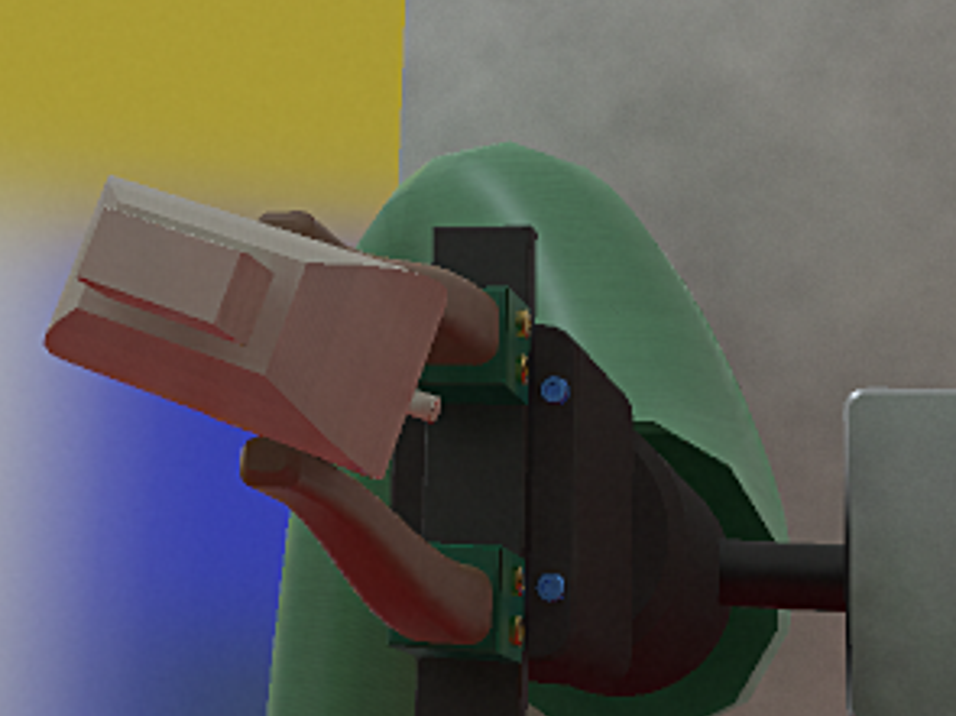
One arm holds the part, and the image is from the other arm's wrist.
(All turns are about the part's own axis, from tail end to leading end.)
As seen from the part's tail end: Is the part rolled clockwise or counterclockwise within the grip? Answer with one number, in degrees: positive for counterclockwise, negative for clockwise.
17.9
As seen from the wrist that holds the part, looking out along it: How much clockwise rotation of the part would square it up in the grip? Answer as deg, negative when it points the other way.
17.9
